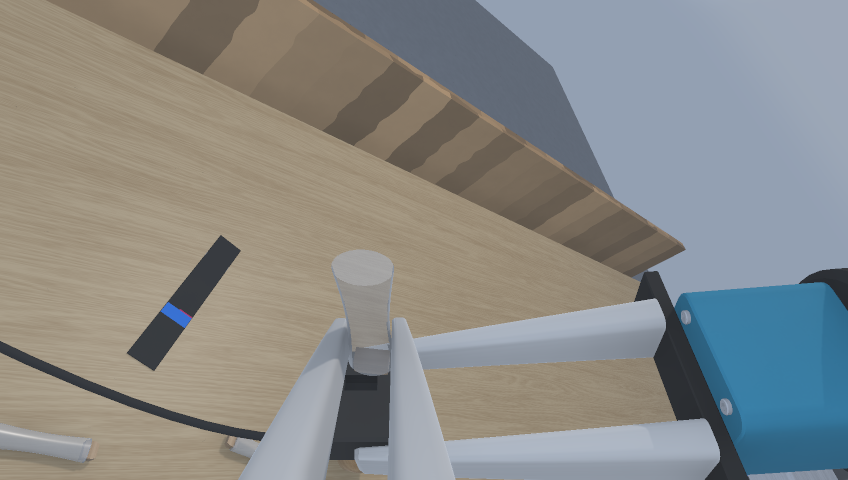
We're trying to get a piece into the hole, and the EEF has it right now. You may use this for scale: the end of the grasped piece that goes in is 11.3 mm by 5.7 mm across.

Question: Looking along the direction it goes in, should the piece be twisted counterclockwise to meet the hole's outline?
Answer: Yes.
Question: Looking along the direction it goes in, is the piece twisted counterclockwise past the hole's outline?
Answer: No.
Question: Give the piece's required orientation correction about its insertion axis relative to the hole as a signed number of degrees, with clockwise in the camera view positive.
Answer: -7°
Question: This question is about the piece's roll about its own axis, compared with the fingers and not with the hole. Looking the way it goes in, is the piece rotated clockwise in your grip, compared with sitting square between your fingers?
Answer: Yes
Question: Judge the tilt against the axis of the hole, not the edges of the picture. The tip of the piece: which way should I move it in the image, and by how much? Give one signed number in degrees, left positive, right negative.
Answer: 3°
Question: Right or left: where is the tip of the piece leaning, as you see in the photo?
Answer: right
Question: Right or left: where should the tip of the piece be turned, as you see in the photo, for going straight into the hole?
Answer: left
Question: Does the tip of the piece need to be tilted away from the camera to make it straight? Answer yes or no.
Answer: no
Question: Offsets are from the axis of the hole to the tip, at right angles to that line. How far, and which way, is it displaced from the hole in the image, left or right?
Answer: 4 mm right
